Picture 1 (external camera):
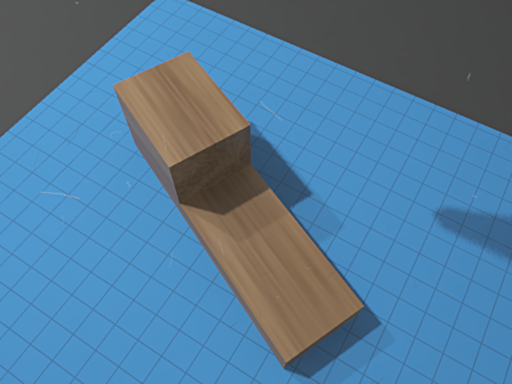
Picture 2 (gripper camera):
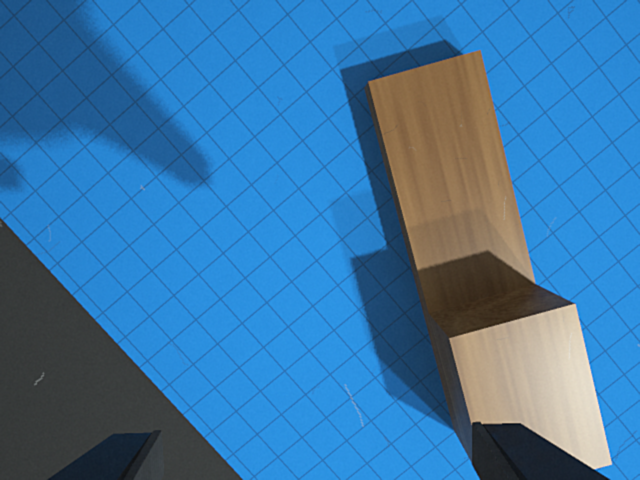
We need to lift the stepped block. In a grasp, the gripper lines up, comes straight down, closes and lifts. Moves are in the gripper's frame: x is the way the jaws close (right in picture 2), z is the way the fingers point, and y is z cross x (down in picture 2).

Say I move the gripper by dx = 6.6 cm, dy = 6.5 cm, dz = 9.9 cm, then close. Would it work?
No

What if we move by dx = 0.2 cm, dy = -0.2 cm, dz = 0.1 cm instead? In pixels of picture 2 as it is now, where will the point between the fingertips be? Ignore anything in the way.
(327, 432)

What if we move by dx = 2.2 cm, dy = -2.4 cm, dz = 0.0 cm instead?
(428, 324)

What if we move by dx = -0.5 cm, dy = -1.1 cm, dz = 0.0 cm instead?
(293, 394)

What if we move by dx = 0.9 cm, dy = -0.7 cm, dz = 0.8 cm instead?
(361, 397)

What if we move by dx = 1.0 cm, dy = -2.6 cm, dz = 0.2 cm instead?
(364, 313)

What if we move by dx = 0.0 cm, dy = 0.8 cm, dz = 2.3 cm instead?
(317, 432)

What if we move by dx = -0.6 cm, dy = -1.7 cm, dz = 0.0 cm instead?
(286, 366)
